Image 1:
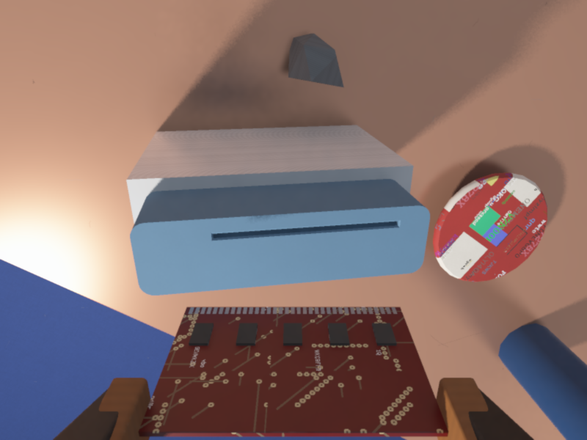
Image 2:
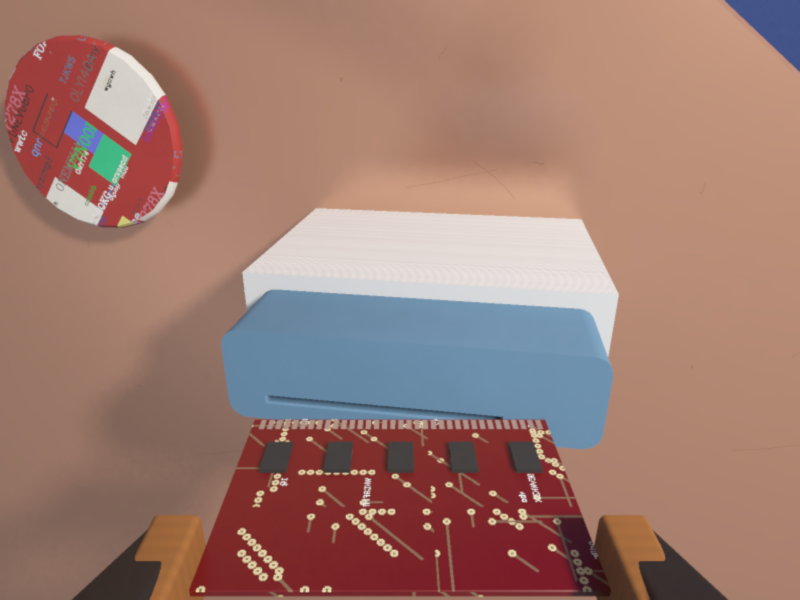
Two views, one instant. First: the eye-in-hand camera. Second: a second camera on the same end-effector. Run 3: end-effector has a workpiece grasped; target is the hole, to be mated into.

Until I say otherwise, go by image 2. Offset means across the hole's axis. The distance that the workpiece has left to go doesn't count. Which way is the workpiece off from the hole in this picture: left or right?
right
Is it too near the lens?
Yes
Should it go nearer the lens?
No
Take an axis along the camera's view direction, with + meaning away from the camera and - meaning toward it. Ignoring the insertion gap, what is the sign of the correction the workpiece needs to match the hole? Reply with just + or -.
+
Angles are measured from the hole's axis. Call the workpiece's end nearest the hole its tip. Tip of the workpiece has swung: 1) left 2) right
1
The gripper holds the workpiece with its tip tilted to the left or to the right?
The tip is tilted to the left.
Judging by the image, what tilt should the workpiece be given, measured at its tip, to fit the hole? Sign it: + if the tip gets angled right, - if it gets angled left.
9°
